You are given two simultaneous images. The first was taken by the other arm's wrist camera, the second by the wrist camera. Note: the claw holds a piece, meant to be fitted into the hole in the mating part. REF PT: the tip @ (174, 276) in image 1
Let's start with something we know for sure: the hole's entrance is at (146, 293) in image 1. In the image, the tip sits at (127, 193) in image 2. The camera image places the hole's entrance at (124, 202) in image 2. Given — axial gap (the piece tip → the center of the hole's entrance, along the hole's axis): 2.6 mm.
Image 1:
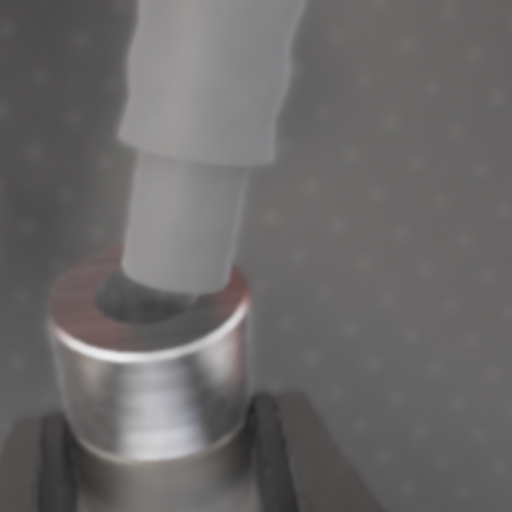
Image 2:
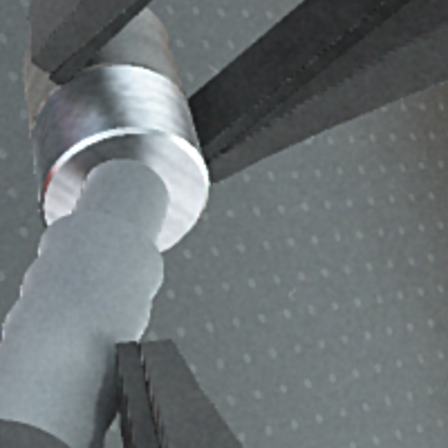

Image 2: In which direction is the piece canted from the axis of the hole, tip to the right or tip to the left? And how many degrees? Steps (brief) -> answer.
Tip at (127, 193)
20 mm back along its center line: (65, 353)
If it were straight, that would be at (160, 352)
The difference has a component of 93.4 px to the left
At about 12.81 px/mm, that's 93.4 / 12.81 = 7.3 mm
Its rear end leans asin(7.3 / 20) = 21° that way, so its tip points to the right
Answer: 21° right
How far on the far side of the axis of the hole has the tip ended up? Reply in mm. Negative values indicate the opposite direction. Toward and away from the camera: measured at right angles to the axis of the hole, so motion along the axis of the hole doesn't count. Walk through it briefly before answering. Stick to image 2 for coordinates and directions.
Image 2: tip at (127, 193), hole at (124, 202)
Image 1: tip at (174, 276), hole at (146, 293)
Let g be the gap along the axis, d the offset away from image 2's camera, and s the offset to the right in image 2
s ≈ 0.4 mm
In image 2 it looks -0.7 mm out along the axis: 0.63 g + 0.78 d = -0.7
In image 1 it looks 2.2 mm across the axis (right is positive): -0.81 d - 0.59 s = 2.2
Solving: g = 2.6 mm, d = -3.0 mm
Answer: -3.0
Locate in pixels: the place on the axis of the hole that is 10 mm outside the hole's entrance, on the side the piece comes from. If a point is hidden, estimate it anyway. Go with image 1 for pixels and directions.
(133, 173)
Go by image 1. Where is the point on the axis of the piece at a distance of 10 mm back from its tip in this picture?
(197, 135)
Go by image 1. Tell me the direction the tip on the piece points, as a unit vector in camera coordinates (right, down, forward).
[-0.13, 0.87, 0.47]
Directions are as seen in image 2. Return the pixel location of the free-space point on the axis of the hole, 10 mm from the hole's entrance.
(138, 273)
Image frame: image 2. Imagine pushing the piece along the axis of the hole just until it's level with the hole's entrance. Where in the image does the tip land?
(123, 175)
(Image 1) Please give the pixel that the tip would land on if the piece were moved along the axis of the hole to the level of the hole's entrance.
(176, 305)
